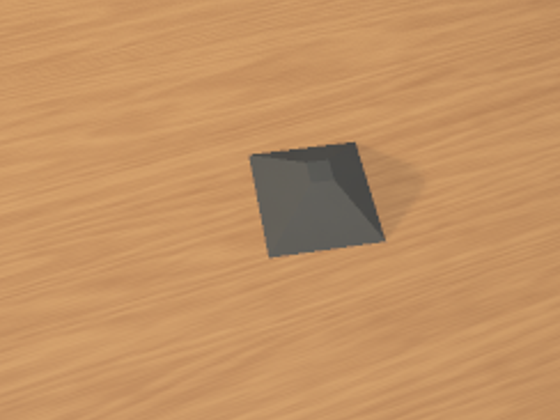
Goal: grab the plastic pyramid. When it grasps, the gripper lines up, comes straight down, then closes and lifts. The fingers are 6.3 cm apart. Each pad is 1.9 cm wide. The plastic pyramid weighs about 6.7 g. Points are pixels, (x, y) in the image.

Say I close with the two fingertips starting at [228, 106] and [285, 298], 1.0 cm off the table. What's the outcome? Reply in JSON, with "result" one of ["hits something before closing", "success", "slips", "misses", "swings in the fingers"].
{"result": "misses"}
